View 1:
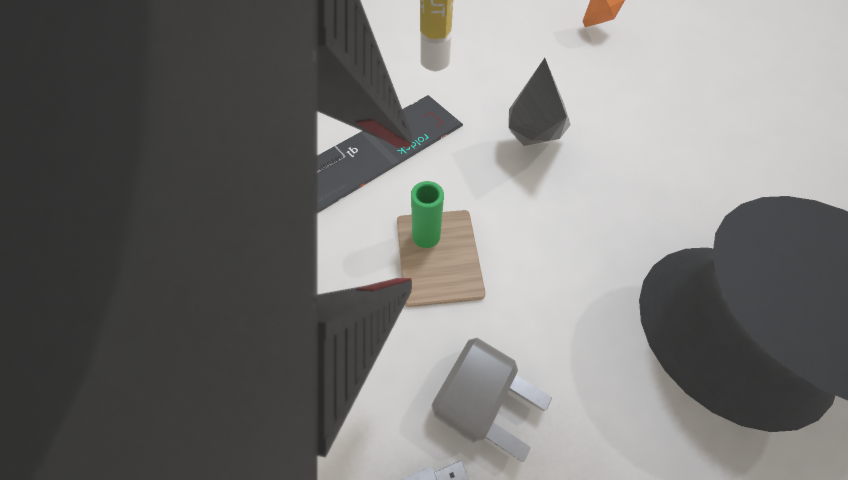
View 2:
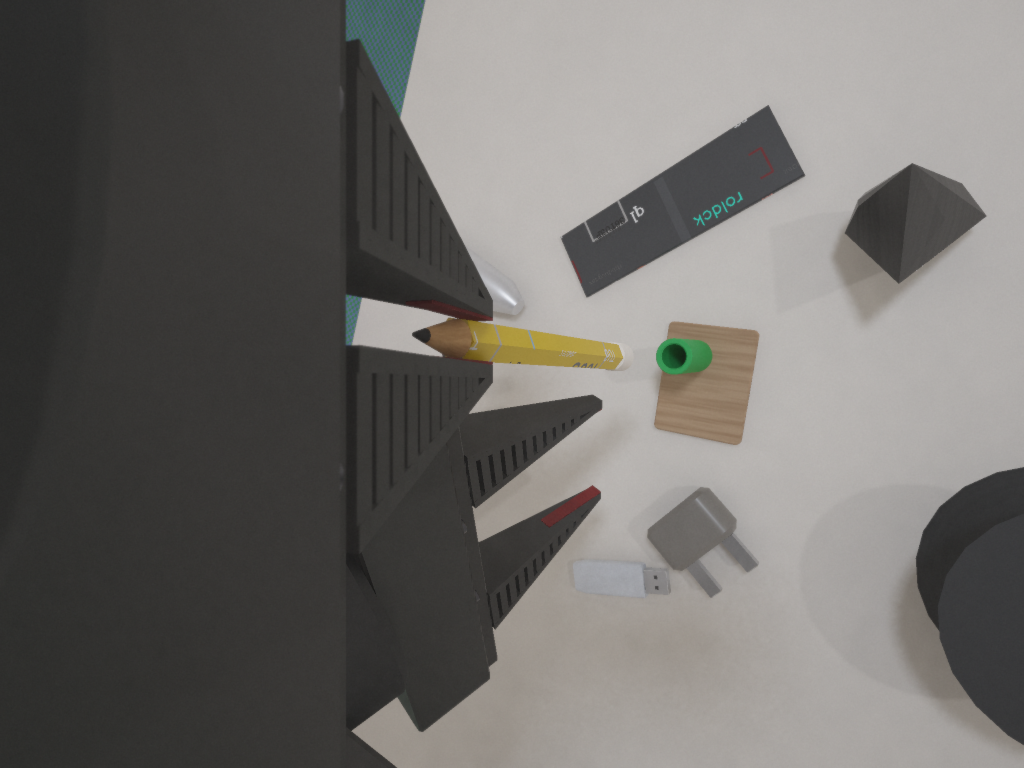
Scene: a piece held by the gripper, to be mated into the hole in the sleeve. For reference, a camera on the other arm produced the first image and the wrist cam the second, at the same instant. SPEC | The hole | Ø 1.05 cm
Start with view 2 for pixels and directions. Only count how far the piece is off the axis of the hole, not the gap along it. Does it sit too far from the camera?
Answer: No.

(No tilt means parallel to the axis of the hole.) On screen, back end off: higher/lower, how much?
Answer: Higher, 3°

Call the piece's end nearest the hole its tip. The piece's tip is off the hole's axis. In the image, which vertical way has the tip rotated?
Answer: Down

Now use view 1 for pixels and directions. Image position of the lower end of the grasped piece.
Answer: (435, 64)

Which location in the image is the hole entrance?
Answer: (427, 193)

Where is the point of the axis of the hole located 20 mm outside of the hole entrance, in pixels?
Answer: (428, 164)

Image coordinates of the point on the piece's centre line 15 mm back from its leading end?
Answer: (436, 14)

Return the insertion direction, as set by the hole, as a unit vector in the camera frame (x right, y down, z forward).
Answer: [-0.01, 0.50, 0.87]

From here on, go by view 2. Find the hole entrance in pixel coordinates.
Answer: (673, 356)

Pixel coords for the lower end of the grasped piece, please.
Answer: (621, 357)

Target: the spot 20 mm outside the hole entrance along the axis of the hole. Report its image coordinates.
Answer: (659, 356)

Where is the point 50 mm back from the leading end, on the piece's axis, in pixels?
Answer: (552, 349)

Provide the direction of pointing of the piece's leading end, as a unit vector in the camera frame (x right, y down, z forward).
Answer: [0.51, 0.00, 0.86]

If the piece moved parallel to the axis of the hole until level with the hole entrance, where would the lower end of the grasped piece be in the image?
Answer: (676, 356)

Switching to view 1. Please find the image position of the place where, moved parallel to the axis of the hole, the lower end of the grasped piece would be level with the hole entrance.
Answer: (430, 193)
